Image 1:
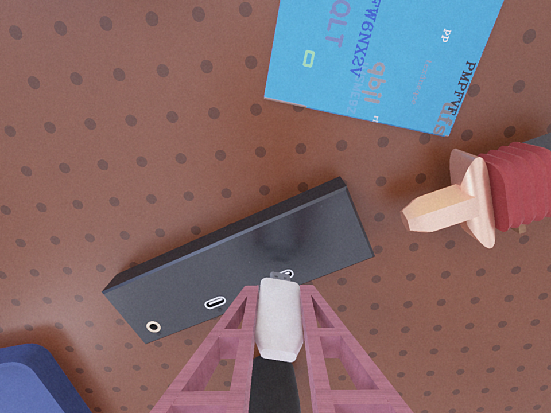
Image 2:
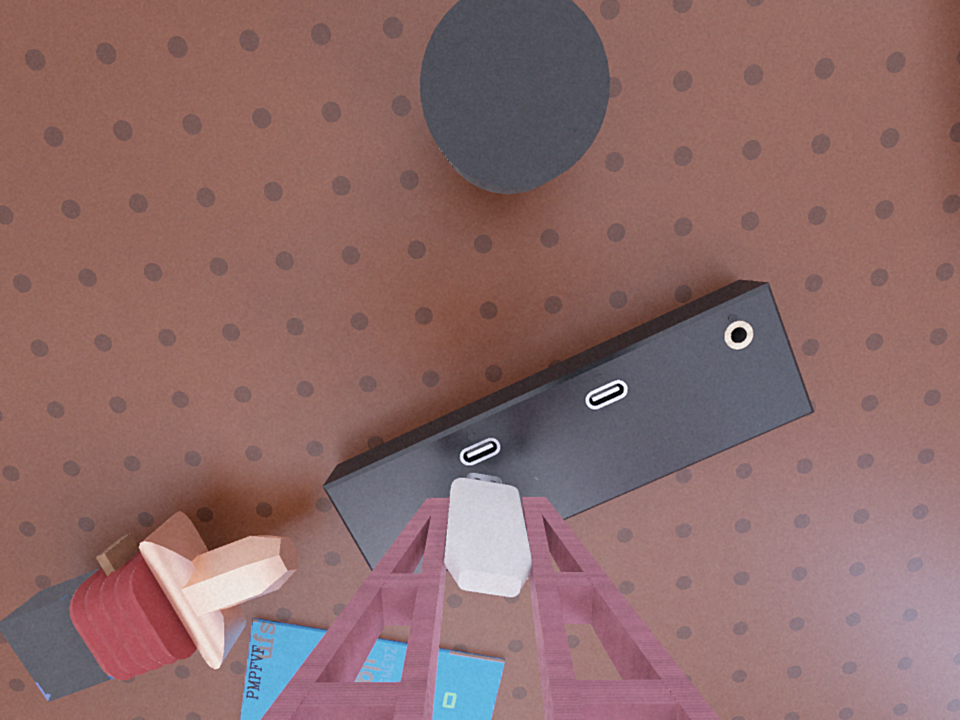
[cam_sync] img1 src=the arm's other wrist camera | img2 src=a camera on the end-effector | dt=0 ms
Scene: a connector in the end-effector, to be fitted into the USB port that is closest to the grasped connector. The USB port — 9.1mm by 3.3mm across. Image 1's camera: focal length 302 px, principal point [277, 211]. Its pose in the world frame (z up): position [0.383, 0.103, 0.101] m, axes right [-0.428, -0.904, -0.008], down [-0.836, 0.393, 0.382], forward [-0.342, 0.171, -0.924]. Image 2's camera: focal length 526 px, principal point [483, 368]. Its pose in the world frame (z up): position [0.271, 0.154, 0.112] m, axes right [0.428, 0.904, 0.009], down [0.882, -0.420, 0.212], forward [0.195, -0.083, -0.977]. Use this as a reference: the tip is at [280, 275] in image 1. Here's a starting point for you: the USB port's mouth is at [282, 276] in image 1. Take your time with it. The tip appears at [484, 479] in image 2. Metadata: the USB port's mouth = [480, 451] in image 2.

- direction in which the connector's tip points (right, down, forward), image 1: [0.02, -0.38, 0.92]
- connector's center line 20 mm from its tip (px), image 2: [486, 521]
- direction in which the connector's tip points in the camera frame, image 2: [-0.02, -0.21, 0.98]
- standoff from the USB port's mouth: 6 mm
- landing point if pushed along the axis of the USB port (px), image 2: [483, 469]
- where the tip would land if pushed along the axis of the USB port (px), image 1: [280, 267]
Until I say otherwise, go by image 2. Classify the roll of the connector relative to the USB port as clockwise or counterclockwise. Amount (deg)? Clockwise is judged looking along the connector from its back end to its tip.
36 deg clockwise
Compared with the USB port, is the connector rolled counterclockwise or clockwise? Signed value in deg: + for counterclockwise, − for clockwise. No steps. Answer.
-36
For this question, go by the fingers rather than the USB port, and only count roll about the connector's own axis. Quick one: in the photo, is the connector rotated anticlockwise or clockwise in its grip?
It's rotated clockwise in its grip.
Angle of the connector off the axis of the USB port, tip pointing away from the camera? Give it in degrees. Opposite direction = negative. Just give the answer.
0
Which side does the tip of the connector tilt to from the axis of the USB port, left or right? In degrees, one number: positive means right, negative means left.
-1
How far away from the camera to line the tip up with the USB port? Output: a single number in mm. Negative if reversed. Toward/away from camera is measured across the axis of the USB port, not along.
-5
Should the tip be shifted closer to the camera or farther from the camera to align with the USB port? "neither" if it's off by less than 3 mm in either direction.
closer
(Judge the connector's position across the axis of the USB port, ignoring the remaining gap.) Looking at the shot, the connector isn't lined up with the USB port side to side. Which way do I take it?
Left
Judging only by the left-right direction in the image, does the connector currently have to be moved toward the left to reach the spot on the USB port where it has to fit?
Yes
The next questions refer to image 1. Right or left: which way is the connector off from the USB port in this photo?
It's off to the left.
